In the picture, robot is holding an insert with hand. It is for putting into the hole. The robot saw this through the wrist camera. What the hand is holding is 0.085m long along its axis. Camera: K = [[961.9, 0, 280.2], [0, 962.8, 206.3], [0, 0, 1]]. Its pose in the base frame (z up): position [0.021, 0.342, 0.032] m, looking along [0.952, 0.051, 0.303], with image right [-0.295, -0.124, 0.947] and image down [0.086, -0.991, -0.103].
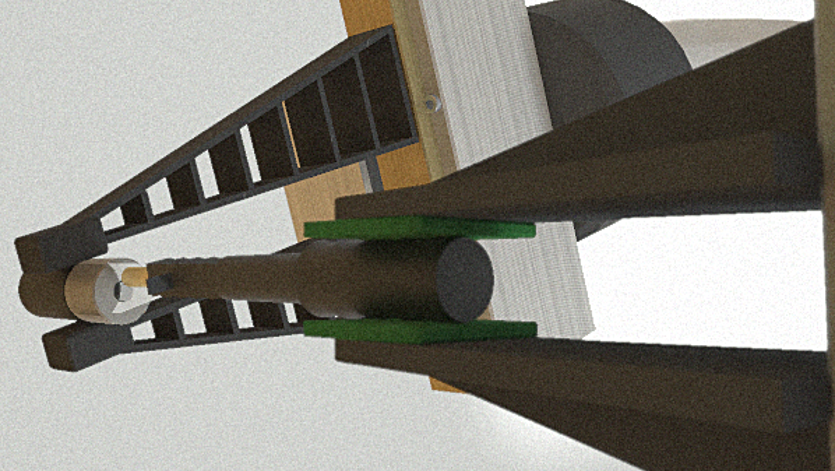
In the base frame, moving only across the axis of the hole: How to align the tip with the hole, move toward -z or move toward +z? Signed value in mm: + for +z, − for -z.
-0.1
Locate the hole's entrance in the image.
(123,291)
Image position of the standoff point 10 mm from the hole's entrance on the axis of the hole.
(148,291)
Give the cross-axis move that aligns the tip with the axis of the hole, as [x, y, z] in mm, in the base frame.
[0.1, -2.7, -0.1]
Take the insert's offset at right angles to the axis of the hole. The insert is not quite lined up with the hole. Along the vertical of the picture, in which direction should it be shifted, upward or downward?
Downward
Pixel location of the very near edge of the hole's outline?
(113,290)
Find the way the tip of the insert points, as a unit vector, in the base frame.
[0.94, 0.06, -0.33]
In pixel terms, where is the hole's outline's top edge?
(123,280)
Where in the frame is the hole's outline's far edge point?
(132,291)
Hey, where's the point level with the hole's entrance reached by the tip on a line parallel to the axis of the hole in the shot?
(122,276)
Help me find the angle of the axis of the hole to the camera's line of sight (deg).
27
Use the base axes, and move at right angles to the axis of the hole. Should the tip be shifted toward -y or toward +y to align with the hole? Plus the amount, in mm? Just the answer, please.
2.7 mm -y
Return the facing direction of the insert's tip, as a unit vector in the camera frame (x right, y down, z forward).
[-0.60, 0.05, 0.80]
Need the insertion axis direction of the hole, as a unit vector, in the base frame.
[0.94, 0.06, -0.33]
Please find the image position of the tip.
(129,276)
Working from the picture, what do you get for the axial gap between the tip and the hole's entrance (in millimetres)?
3.1
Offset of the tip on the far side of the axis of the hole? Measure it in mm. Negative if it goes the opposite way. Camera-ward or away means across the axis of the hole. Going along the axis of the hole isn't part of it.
-0.3
